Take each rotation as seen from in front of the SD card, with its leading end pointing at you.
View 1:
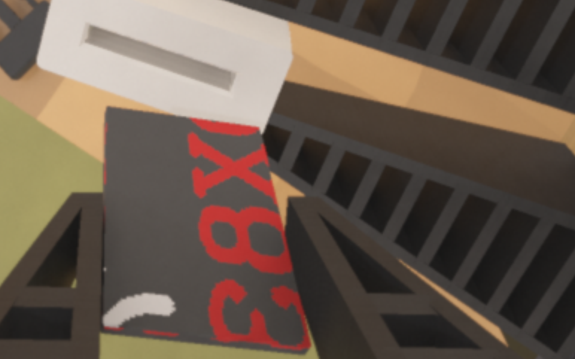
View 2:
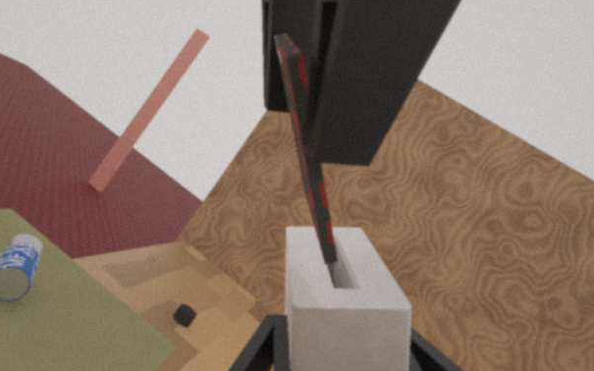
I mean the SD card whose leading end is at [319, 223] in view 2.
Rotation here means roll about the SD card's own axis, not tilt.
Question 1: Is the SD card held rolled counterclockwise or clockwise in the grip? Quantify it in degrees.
counterclockwise, 10°
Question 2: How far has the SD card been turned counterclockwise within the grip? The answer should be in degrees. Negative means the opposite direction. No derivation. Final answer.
10
